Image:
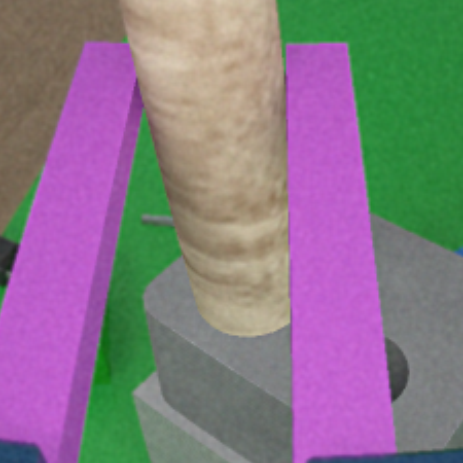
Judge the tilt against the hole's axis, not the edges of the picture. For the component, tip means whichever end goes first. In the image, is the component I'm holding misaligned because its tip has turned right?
Yes

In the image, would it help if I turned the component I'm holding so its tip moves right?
No

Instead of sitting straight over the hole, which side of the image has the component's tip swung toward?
Right

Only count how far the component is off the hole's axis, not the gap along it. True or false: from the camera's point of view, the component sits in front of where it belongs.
True

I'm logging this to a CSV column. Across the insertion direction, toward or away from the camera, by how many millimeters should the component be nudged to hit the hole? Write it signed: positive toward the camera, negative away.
-4.9

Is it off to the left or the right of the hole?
left
